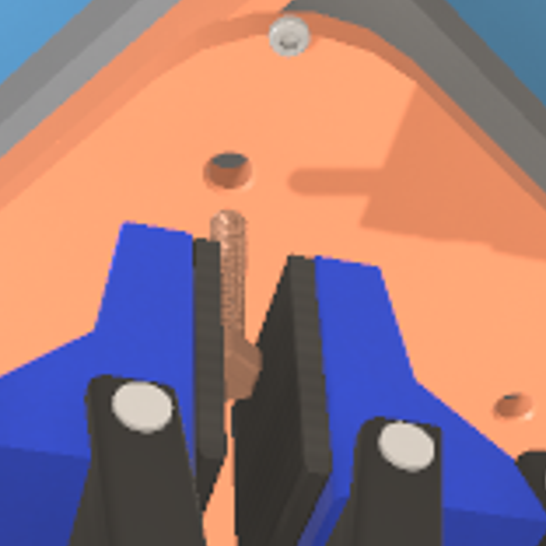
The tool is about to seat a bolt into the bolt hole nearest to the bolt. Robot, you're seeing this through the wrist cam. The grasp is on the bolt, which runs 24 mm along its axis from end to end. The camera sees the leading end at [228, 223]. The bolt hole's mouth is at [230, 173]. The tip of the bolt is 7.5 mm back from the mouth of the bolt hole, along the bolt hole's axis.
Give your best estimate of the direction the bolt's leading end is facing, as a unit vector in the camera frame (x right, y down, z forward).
[0.00, -0.72, 0.69]

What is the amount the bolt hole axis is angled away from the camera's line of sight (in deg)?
39

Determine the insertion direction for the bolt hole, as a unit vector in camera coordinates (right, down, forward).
[-0.05, -0.77, 0.64]

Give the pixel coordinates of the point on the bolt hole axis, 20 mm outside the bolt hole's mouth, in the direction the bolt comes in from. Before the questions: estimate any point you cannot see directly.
[235, 302]

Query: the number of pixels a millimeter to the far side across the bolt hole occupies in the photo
7.4

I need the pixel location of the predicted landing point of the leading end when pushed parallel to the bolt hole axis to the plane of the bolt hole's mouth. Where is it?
[226, 177]

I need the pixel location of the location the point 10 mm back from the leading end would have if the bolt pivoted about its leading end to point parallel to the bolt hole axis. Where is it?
[230, 288]

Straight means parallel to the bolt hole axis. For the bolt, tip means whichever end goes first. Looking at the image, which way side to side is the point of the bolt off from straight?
Right

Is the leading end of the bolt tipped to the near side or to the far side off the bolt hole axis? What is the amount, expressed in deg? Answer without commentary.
4 degrees to the far side

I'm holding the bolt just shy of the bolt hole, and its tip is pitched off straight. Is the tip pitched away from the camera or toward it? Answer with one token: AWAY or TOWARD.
AWAY

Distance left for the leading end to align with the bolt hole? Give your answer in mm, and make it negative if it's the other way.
-0.4
